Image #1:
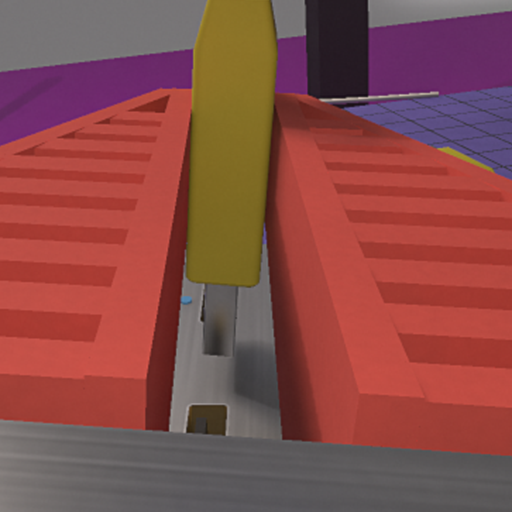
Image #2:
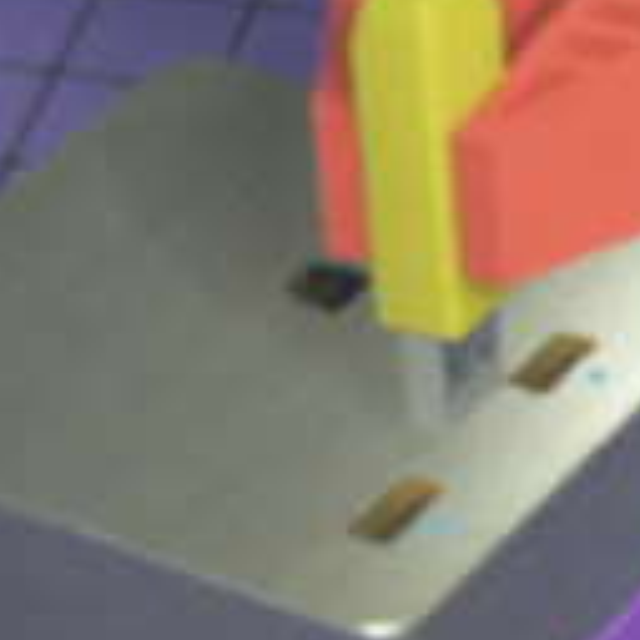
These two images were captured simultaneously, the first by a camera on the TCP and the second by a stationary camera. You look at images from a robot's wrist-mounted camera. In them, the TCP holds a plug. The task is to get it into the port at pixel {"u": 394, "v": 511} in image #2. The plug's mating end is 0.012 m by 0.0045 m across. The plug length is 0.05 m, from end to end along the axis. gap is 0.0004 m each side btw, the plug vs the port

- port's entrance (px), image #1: (218, 300)
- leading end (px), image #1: (220, 332)
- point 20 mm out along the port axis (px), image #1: (209, 192)
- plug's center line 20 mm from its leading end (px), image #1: (227, 210)
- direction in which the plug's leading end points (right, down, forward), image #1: [-0.02, 0.92, 0.39]
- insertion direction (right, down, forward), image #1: [0.10, 0.92, 0.38]
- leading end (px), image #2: (458, 406)
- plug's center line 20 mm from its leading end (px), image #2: (442, 234)
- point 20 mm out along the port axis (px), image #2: (399, 342)
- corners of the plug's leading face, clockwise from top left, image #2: (409, 429), (468, 374), (506, 383), (447, 438)
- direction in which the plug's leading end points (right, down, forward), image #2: [0.11, 0.90, 0.43]
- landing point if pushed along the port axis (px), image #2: (457, 438)
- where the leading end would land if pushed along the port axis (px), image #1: (221, 354)
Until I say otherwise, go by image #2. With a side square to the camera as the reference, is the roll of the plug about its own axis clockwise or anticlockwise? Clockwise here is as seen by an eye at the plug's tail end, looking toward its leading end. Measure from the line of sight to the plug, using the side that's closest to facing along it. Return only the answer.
clockwise
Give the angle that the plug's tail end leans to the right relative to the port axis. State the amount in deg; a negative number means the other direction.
-6
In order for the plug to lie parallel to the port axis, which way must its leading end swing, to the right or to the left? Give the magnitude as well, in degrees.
6° left
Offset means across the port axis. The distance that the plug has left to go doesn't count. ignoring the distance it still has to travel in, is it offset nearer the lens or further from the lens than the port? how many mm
further from the lens, 13.6 mm
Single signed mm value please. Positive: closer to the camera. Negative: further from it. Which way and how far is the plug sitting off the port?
-13.6
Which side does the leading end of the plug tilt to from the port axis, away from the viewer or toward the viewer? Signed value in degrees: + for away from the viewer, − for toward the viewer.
-3
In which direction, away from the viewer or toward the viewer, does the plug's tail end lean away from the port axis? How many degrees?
3° away
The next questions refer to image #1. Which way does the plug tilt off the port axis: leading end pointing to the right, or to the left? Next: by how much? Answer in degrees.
7° left
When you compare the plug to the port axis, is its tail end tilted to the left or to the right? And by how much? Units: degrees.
7° right
